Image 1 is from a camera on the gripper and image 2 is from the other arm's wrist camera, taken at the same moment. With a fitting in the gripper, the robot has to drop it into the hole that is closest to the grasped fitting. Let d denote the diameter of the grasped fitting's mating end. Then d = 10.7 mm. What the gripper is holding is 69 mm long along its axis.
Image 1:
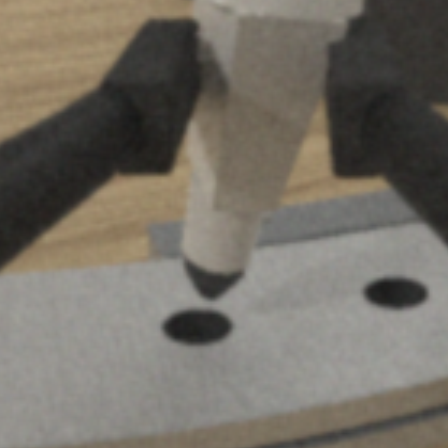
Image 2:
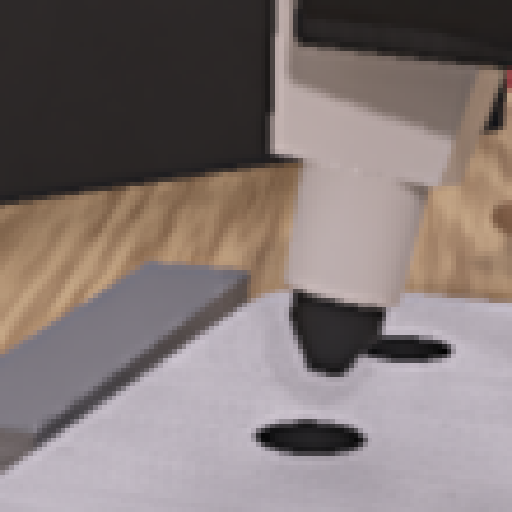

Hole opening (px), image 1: (197, 326)
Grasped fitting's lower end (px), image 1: (209, 293)
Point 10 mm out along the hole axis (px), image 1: (194, 279)
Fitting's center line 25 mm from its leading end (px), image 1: (231, 170)
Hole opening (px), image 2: (310, 437)
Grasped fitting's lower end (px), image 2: (325, 372)
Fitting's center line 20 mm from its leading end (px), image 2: (361, 195)
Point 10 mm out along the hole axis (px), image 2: (313, 352)
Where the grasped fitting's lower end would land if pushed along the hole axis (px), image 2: (323, 432)
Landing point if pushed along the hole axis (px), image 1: (210, 326)
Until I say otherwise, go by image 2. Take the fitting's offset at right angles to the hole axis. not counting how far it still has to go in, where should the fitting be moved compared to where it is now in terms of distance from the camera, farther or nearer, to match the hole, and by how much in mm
nearer, 1.9 mm
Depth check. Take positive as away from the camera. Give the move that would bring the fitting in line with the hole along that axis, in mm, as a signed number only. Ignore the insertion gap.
-1.9
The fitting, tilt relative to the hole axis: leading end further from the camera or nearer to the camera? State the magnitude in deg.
6 degrees nearer
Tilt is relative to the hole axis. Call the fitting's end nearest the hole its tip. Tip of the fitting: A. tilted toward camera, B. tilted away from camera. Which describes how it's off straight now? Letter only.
A
